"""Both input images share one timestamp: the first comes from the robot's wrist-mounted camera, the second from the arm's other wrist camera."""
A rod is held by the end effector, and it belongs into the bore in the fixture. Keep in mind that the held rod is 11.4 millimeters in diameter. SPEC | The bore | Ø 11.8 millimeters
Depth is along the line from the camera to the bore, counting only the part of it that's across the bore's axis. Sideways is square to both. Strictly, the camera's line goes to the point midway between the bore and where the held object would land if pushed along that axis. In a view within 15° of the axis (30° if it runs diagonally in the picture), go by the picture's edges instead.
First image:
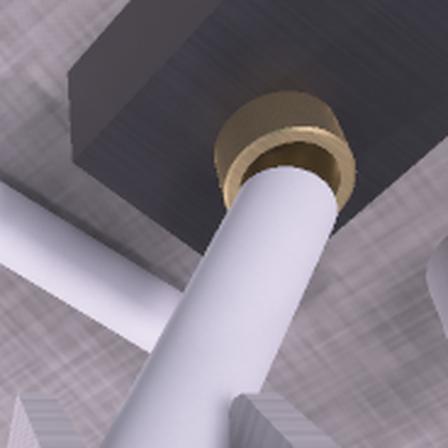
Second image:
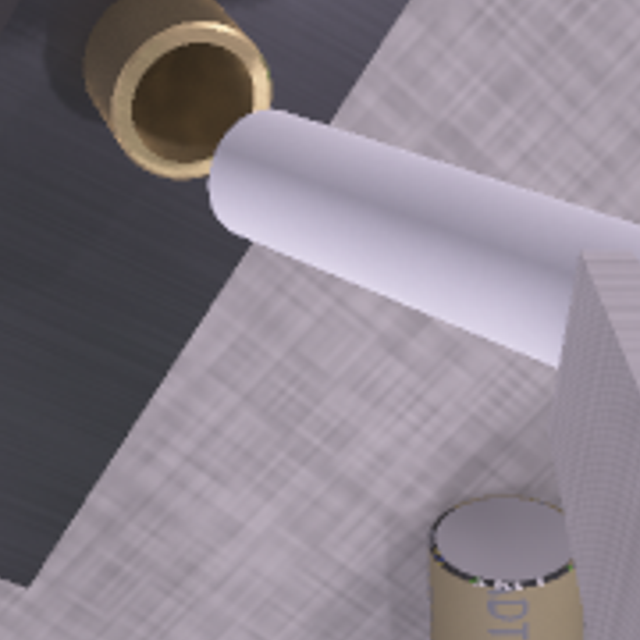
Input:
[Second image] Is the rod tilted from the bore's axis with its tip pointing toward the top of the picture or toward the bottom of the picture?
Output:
Down

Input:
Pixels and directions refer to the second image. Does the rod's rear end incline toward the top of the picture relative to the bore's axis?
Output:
Yes

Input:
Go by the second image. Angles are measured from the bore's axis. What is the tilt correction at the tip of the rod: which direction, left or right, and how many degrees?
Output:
Right, 19°

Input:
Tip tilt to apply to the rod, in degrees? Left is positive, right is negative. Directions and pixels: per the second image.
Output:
-19°

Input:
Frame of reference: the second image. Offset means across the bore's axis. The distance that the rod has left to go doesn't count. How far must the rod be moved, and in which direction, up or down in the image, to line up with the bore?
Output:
2.4 mm up

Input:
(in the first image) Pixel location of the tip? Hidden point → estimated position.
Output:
(288, 203)

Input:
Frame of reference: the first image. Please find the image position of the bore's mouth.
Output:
(289, 185)

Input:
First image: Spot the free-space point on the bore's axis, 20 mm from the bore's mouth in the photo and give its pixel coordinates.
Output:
(315, 261)

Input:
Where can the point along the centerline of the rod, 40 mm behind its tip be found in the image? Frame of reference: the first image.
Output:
(191, 398)

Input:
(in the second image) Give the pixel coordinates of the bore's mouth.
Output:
(193, 103)

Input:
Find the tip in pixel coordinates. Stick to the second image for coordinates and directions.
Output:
(250, 169)

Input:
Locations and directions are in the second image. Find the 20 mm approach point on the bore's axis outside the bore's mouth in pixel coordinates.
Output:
(259, 190)

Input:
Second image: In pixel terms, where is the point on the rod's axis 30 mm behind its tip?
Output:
(489, 257)

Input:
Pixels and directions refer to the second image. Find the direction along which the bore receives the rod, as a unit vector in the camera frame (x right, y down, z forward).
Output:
[-0.22, -0.49, 0.84]

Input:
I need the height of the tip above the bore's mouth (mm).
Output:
10.4 mm

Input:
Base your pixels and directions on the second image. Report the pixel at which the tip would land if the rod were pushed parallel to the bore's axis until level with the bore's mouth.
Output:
(216, 125)

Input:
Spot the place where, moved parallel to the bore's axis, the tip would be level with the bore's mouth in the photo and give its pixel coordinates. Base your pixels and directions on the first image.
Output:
(275, 166)
